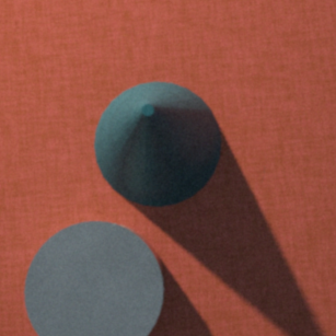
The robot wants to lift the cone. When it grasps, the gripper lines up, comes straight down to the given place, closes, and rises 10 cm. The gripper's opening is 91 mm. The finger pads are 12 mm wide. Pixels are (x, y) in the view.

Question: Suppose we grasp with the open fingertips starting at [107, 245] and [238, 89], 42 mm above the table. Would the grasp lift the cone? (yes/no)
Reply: no
